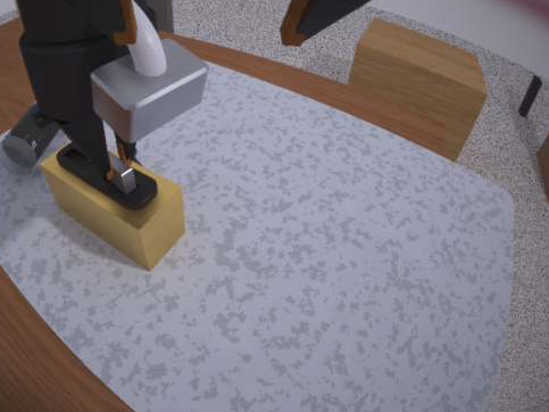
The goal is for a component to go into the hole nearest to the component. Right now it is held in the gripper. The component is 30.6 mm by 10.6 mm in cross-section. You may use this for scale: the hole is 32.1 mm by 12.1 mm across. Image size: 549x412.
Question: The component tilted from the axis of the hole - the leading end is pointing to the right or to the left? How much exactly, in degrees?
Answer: 0°

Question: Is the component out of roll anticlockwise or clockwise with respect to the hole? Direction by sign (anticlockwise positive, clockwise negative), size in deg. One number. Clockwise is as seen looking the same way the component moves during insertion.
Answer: -9

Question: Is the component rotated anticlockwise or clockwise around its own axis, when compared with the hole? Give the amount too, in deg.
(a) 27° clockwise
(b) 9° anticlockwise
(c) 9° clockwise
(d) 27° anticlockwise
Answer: c

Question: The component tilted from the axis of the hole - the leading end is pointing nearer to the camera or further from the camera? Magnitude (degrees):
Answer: 0°
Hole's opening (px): (120,181)
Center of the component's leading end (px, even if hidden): (119,181)
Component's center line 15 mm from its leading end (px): (116,168)
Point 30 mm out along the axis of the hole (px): (113,153)
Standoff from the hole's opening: 0.2 mm
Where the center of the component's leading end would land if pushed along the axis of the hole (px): (120,182)
